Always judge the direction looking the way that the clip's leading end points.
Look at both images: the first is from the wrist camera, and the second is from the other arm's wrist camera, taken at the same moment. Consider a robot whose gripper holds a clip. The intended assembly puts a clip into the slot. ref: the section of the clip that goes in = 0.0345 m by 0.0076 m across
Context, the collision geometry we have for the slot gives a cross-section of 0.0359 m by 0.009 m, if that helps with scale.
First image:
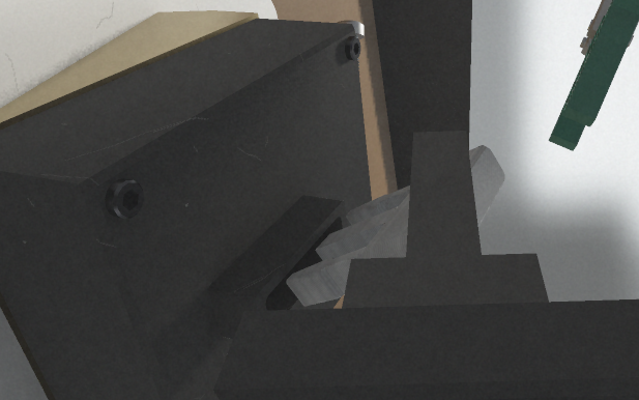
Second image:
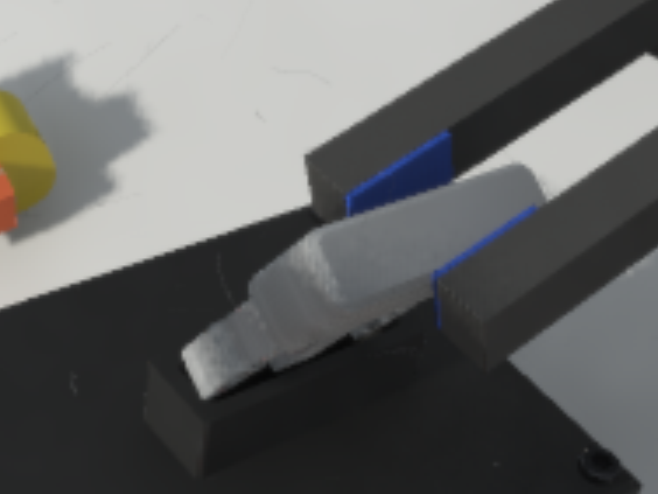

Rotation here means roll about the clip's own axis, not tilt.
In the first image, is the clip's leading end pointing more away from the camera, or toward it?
Away
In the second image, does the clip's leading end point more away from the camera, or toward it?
Away
